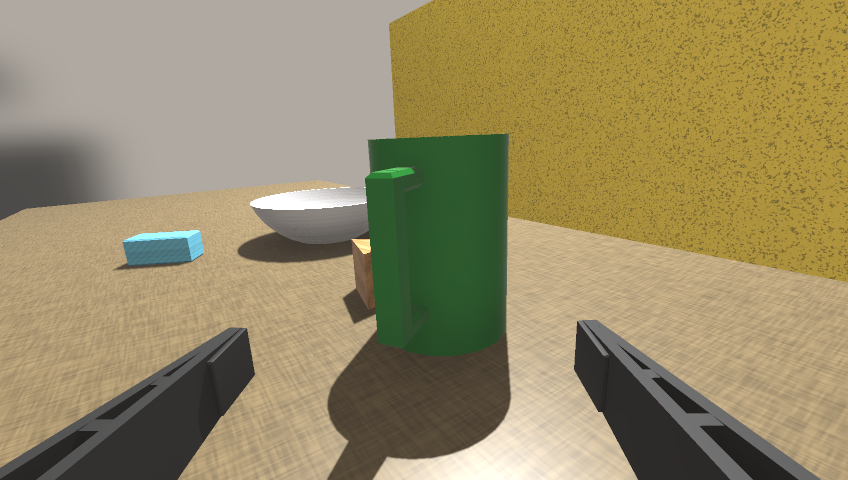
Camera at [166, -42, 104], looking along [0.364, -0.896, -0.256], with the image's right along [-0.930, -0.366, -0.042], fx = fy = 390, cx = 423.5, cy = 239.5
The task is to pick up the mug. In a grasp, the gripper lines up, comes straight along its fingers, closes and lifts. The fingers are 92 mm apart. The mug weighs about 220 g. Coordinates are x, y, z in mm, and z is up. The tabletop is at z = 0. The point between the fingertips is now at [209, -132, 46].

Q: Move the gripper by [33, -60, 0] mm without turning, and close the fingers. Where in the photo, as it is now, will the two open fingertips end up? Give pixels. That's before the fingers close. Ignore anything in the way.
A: [295, 273] and [497, 267]

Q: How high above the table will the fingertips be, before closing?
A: 46 mm

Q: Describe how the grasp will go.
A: It's held firmly, and lifts cleanly.
